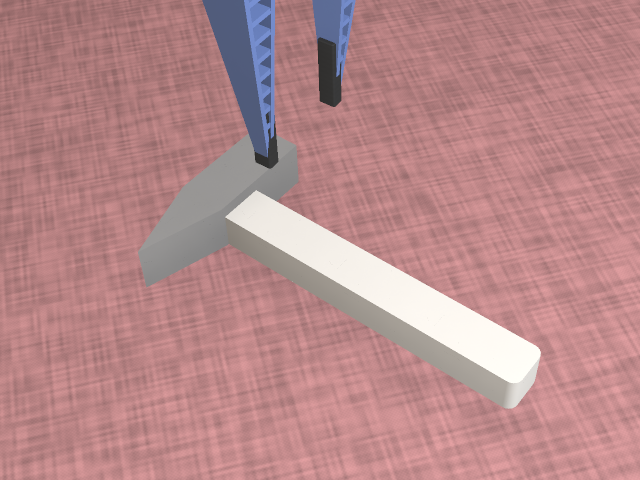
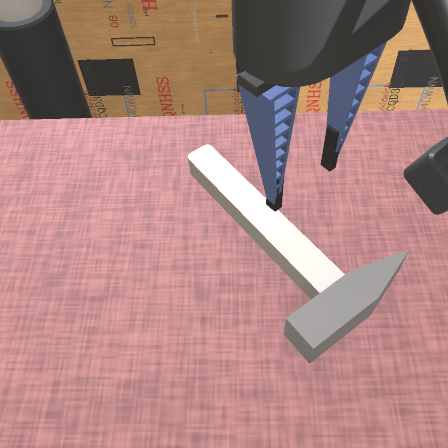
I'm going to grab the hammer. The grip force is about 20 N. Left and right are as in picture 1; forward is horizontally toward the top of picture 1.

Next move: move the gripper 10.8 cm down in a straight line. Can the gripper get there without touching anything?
No.
